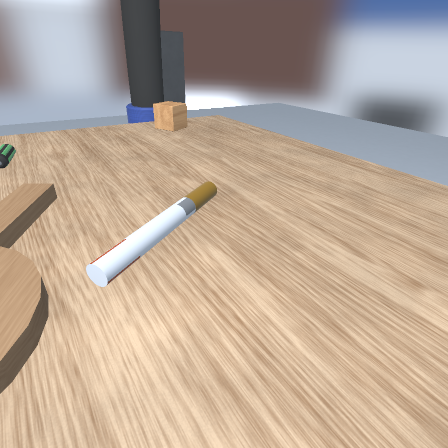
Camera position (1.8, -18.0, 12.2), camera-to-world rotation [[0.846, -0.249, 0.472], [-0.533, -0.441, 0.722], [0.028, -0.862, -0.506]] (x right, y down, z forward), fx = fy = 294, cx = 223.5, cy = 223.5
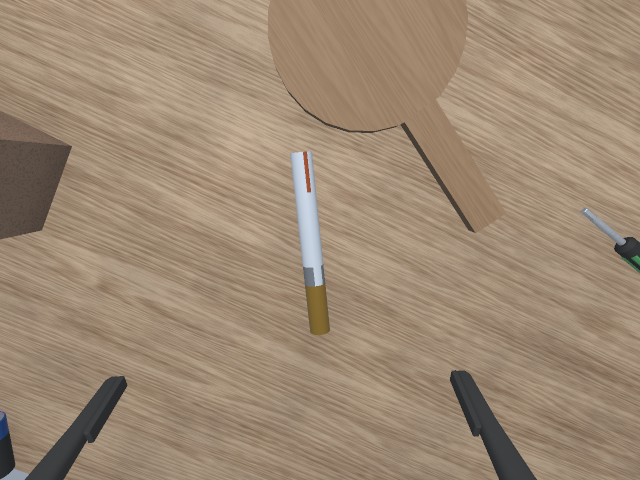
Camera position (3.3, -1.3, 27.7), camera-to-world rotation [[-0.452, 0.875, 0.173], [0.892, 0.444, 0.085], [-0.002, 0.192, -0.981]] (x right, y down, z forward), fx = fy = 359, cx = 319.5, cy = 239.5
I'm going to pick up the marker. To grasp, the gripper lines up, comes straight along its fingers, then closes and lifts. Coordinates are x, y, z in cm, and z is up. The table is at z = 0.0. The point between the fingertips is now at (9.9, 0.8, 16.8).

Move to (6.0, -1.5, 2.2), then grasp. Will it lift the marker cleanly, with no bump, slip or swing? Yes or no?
No
